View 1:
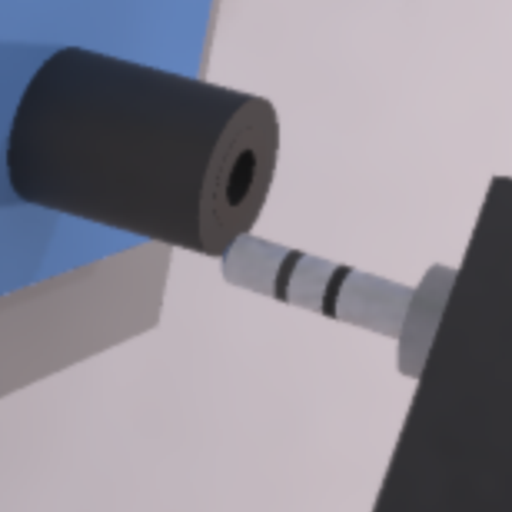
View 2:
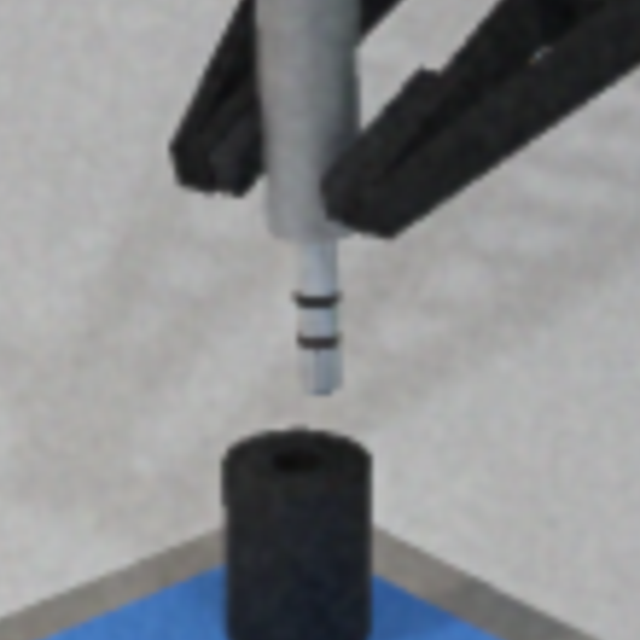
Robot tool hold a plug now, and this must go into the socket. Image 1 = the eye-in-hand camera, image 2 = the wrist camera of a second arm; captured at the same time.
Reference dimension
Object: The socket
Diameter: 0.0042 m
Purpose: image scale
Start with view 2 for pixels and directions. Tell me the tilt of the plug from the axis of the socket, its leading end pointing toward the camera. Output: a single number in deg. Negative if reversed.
1
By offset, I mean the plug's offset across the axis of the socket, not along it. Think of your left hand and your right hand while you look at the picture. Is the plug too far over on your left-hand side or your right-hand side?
It's too far over on the right-hand side.
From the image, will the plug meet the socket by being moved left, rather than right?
Yes
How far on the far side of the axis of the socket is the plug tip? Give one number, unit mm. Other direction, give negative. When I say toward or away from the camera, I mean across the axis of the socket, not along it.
6.7
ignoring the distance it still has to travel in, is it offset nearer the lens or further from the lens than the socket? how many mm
further from the lens, 6.7 mm
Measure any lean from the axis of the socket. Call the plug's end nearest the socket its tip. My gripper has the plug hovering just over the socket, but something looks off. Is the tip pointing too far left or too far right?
Too far right.
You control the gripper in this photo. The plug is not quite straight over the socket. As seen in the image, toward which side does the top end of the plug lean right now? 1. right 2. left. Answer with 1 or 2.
2
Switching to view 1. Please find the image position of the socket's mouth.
[240, 177]
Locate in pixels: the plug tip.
[229, 255]
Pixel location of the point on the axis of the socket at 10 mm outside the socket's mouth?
[370, 214]
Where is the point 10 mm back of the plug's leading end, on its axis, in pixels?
[365, 300]
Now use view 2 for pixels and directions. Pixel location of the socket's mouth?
[297, 462]
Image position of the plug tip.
[320, 390]
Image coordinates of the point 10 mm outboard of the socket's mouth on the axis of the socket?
[297, 344]
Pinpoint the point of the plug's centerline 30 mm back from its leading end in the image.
[307, 27]
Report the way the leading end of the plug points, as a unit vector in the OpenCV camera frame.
[0.08, 0.91, 0.40]
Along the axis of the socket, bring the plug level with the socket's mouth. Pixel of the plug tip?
[320, 423]
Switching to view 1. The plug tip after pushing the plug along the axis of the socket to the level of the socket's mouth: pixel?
[190, 244]
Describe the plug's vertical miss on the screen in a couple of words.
Too far down
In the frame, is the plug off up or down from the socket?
down
